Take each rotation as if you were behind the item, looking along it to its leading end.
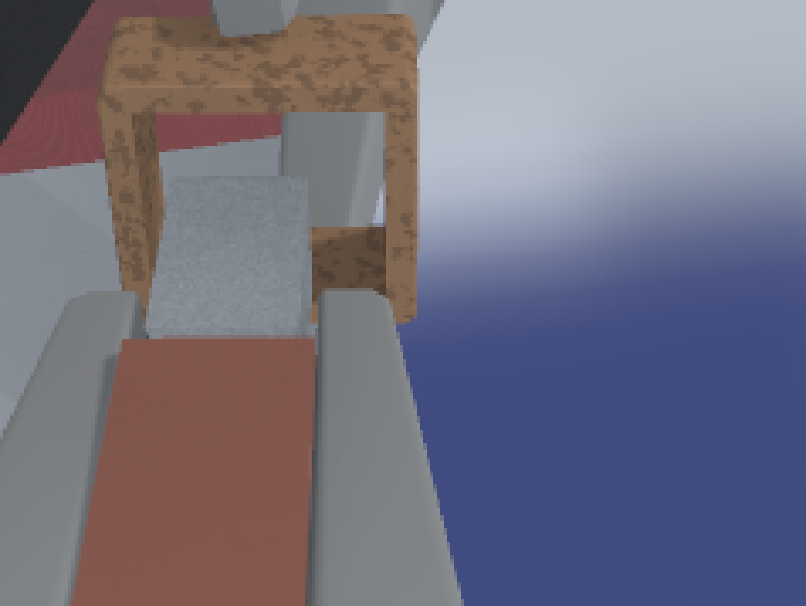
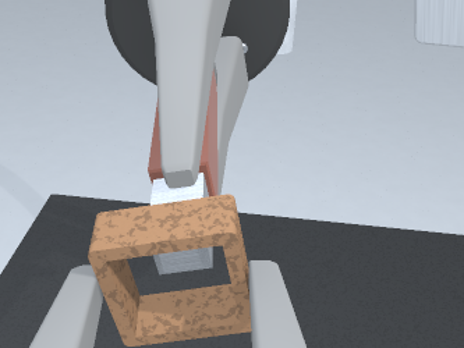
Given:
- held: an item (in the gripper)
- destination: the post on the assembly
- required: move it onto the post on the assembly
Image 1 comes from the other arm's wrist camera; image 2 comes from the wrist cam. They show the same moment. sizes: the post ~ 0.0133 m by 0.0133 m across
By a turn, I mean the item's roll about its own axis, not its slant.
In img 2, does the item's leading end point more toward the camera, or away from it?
Away
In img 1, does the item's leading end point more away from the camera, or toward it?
Toward
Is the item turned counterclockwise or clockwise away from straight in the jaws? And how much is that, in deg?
Counterclockwise, 8°
